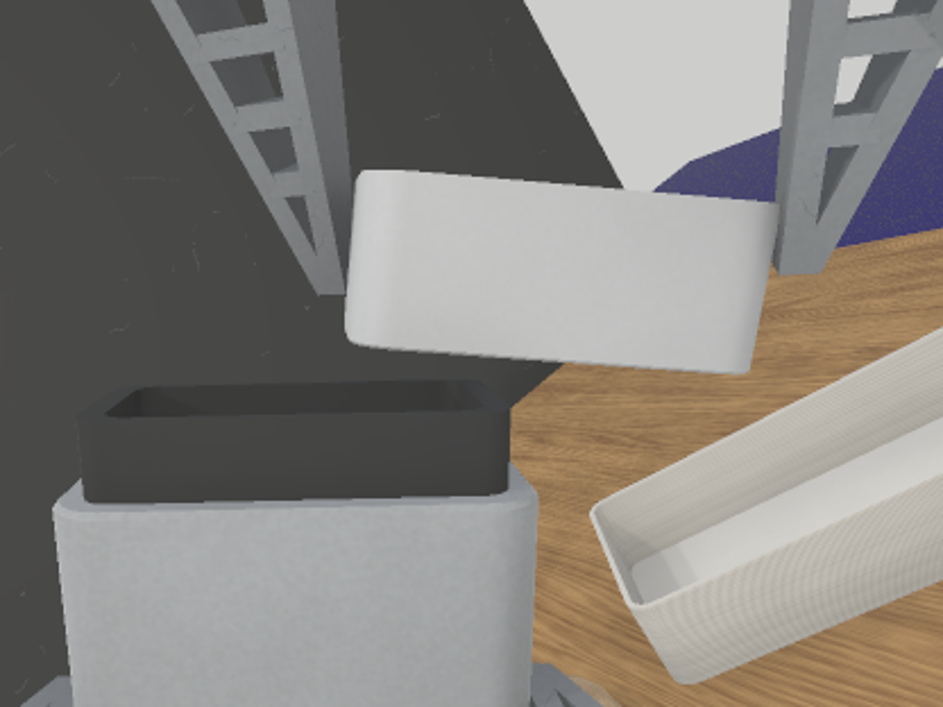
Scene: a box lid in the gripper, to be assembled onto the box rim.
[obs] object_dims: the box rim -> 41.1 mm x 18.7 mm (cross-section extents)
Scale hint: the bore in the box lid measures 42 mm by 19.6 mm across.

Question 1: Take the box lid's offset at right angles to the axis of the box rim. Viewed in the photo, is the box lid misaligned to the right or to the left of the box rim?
Right
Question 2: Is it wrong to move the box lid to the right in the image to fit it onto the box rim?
Yes
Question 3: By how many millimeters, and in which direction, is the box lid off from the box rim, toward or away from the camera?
18 mm away from the camera
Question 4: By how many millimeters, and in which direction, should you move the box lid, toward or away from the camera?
18 mm toward the camera
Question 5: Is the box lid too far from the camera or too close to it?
Too far from the camera, by 18 mm.
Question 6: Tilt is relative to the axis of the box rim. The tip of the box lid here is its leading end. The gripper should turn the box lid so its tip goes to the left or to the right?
So the tip goes to the right.
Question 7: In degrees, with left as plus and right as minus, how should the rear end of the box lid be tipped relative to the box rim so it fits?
+5.3°
